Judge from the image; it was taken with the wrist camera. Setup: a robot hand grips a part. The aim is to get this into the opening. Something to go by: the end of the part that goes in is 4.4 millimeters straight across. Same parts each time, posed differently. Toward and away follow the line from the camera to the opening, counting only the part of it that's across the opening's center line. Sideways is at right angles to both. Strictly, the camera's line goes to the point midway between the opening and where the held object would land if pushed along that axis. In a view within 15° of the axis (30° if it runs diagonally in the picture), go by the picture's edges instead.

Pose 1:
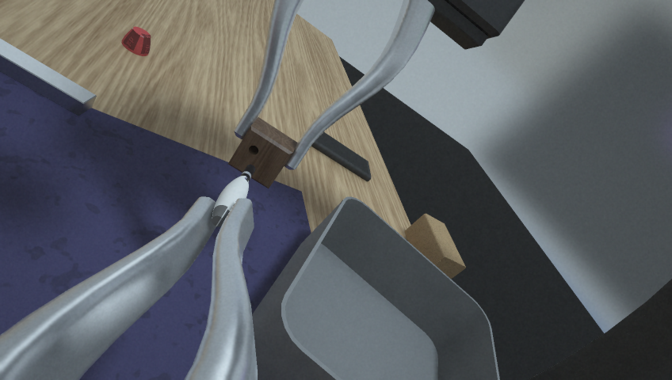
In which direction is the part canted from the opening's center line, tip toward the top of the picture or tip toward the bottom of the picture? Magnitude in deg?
0.1 degrees down
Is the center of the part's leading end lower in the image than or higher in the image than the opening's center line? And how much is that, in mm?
5.4 mm lower
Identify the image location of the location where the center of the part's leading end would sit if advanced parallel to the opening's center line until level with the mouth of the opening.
(256, 160)
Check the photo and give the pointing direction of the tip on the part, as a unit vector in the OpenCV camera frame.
[0.03, -0.43, 0.90]

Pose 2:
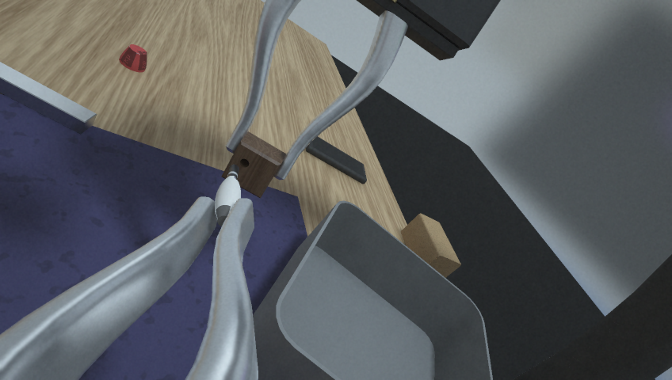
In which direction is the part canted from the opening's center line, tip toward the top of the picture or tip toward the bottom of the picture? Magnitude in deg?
0.3 degrees up
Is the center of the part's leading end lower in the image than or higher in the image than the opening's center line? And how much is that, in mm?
5.3 mm higher
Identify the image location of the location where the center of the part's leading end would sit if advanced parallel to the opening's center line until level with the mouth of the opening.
(244, 153)
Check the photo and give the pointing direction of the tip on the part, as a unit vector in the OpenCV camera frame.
[-0.17, -0.42, 0.89]

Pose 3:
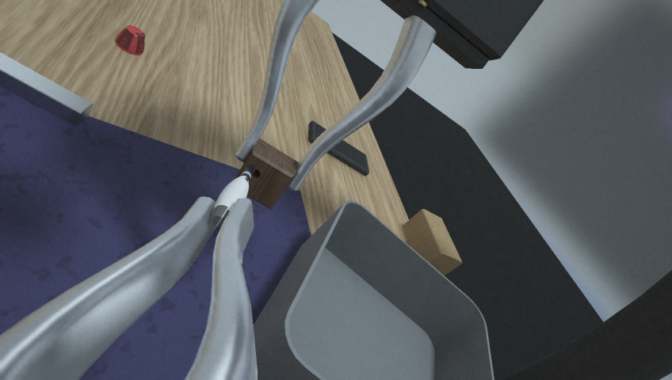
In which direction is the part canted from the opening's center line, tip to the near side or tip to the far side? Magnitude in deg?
2.8 degrees to the far side
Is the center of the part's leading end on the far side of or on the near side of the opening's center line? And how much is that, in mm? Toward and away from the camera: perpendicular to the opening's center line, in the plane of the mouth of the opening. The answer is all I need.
5.2 mm to the near side
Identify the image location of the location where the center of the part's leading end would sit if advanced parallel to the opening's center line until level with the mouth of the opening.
(254, 162)
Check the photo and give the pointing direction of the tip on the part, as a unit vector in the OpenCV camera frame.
[0.03, -0.43, 0.90]

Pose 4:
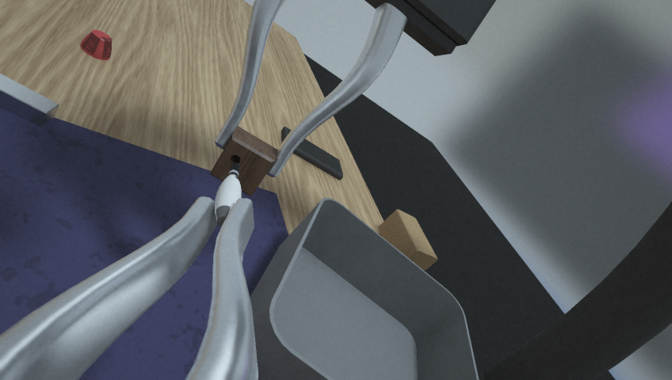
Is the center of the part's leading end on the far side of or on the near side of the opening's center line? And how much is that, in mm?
1.4 mm to the near side
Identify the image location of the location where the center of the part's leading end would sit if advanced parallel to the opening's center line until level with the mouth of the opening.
(239, 158)
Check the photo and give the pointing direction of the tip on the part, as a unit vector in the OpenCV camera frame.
[-0.15, -0.45, 0.88]

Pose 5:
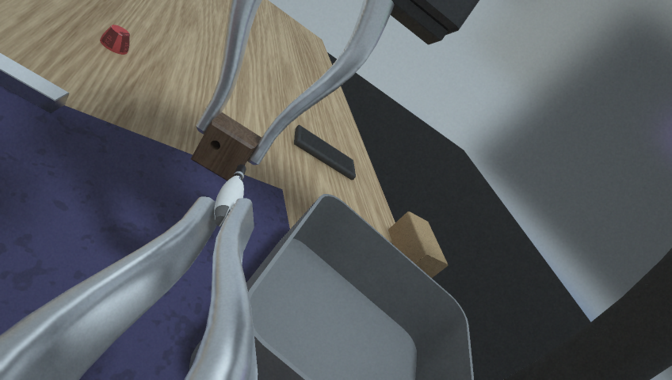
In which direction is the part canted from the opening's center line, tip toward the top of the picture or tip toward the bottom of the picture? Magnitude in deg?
0.1 degrees up
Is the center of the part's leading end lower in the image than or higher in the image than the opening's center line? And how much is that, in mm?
7.6 mm lower
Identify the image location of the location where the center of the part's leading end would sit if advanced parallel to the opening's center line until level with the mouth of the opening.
(247, 159)
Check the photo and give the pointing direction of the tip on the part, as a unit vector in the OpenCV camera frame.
[-0.08, -0.43, 0.90]

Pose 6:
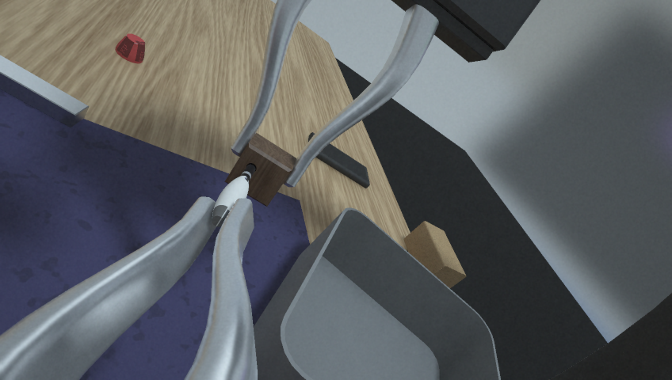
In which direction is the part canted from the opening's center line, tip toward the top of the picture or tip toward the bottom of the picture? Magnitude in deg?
0.0 degrees
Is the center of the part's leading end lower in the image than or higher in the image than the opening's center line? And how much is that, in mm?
0.0 mm
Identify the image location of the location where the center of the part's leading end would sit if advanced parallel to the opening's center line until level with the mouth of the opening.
(251, 167)
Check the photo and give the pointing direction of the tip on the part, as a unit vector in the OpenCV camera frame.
[0.03, -0.43, 0.90]

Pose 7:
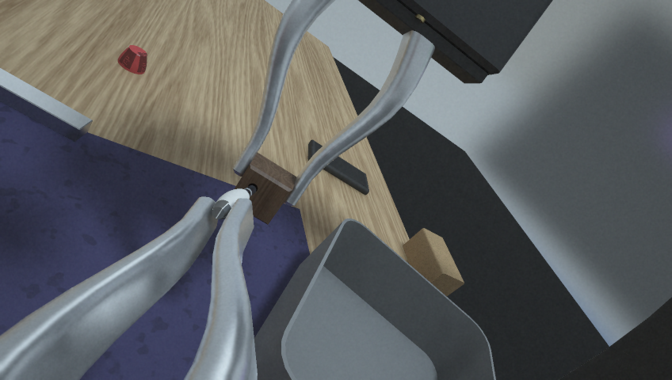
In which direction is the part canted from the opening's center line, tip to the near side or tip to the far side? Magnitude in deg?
14.0 degrees to the far side
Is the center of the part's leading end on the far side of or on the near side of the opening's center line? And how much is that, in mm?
0.1 mm to the far side
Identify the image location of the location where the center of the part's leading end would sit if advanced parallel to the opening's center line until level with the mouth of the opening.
(252, 188)
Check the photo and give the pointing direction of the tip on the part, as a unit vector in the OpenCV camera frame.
[0.01, -0.16, 0.99]

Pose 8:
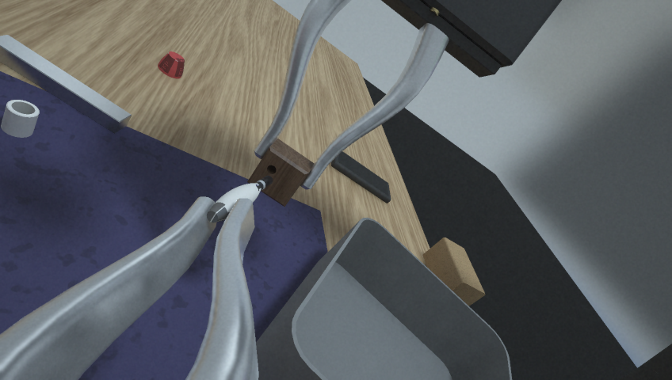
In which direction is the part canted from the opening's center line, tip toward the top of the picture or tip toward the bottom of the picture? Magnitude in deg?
4.9 degrees down
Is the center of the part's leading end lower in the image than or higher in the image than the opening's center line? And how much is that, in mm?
0.4 mm higher
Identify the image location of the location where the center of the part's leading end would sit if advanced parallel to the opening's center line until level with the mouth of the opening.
(277, 169)
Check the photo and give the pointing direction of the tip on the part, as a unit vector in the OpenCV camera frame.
[0.23, -0.29, 0.93]
